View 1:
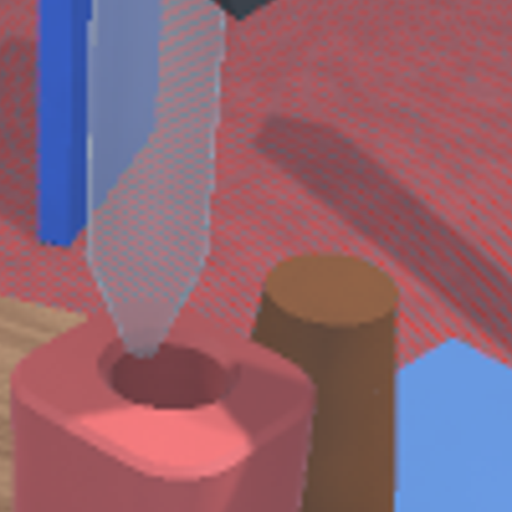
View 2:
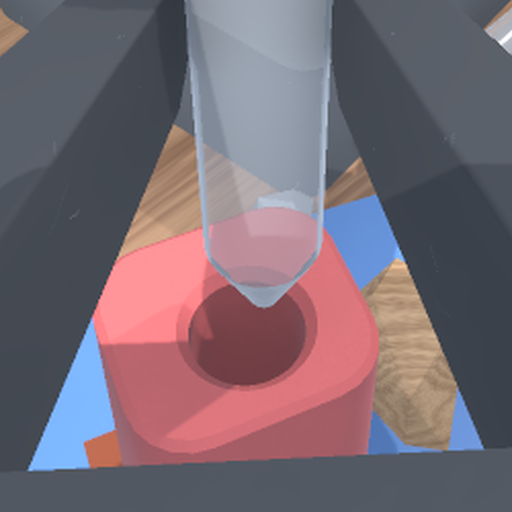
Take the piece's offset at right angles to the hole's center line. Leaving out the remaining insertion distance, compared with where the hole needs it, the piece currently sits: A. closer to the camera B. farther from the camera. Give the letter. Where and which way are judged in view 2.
B

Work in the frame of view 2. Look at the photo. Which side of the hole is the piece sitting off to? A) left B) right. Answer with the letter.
B

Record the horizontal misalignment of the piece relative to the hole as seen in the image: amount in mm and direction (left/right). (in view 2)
2.9 mm right
